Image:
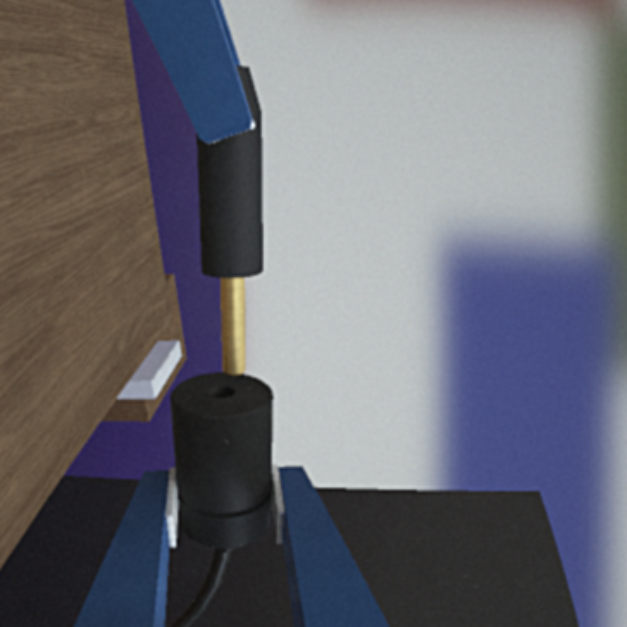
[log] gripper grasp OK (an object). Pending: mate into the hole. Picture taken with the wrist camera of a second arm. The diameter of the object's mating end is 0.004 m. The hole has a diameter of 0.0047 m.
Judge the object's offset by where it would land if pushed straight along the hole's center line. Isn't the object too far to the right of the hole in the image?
Yes

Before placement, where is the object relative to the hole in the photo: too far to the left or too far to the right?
It's too far to the right.

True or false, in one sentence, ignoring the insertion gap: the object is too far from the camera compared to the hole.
True, it is too far from the camera.
